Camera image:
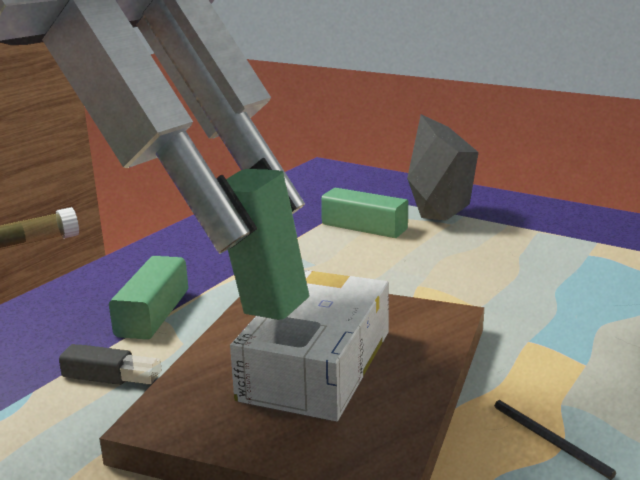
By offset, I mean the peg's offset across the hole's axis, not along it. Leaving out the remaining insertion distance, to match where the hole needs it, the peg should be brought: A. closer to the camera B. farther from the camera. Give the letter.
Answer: A
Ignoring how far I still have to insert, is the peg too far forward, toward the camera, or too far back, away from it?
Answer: It's too far back.
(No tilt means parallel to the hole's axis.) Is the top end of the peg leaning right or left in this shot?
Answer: Left.
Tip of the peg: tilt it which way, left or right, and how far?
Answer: 9° to the left
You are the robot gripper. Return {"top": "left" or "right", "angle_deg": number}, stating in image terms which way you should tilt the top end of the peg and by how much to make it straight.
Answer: {"top": "right", "angle_deg": 9}
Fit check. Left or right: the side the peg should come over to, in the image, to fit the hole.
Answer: Right
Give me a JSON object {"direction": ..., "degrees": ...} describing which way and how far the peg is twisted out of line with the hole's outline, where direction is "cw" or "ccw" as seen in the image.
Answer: {"direction": "cw", "degrees": 13}
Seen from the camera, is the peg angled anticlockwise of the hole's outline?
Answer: No
